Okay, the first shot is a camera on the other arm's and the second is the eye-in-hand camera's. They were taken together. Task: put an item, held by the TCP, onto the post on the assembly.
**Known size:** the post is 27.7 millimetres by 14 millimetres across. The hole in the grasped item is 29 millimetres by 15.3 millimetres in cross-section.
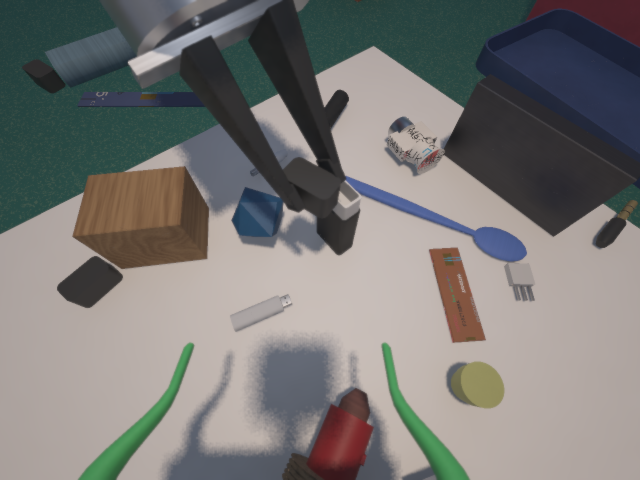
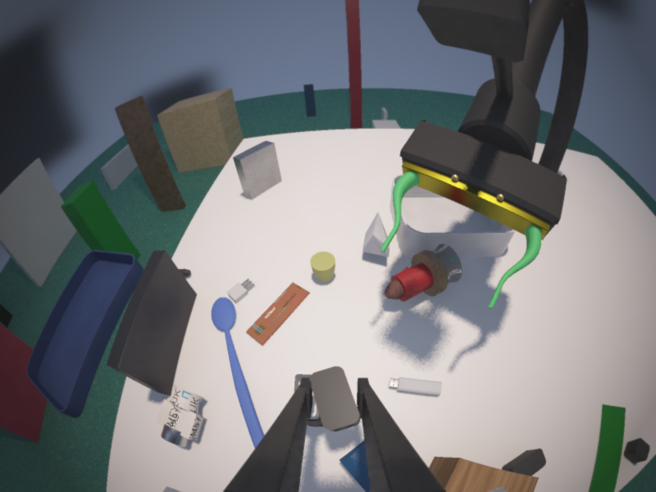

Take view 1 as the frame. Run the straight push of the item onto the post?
No. Swing the item's top 2° left and 2° towards the camera, pivoting on its leading end. Turn it 17° clockwise, as seen from its top. Move the item 18.0 mm right and 8.4 mm away from the camera. Then slide it straight on.
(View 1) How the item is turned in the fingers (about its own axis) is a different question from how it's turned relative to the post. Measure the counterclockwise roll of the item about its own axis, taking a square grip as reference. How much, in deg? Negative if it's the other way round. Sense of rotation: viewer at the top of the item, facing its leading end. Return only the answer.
17
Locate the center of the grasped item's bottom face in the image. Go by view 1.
(310, 197)
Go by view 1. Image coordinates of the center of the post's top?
(339, 188)
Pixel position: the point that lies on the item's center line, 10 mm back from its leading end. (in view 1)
(310, 187)
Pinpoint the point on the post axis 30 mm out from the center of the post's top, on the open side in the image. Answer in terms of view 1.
(343, 154)
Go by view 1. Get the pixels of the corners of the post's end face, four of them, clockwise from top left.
(317, 180), (334, 169), (362, 197), (345, 209)
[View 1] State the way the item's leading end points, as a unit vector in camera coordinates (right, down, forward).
[-0.05, 0.49, 0.87]
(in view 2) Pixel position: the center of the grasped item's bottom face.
(337, 402)
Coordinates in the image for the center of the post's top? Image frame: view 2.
(304, 393)
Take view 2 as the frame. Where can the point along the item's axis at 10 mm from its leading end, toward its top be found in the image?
(335, 400)
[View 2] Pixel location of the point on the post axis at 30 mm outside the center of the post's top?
(294, 381)
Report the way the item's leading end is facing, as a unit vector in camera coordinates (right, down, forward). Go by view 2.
[0.12, 0.68, 0.72]
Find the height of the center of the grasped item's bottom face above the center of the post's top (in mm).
0.9
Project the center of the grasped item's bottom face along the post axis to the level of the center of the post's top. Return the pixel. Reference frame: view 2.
(337, 403)
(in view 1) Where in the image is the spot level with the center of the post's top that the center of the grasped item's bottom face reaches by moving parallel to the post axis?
(310, 198)
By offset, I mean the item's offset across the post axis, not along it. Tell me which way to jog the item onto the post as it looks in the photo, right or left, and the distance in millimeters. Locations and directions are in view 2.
Left, 19.1 millimeters
